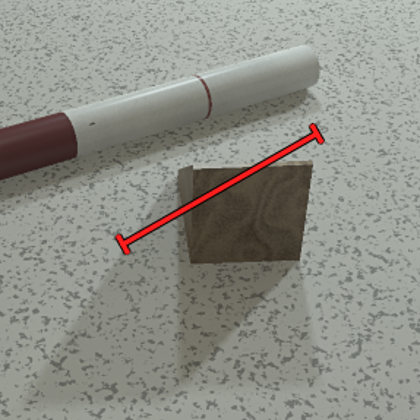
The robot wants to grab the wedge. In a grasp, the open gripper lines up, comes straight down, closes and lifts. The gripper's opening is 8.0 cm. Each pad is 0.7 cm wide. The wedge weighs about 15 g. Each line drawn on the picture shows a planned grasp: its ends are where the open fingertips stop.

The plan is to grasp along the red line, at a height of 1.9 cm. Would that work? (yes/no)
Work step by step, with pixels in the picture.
Open fingertips: (122, 244) and (316, 133)
Way in: clear.
The fingers overlap it by 1.4 cm from their tips.
They meet a corner or a slope.
That's too steep for friction to hold.
Answer: no
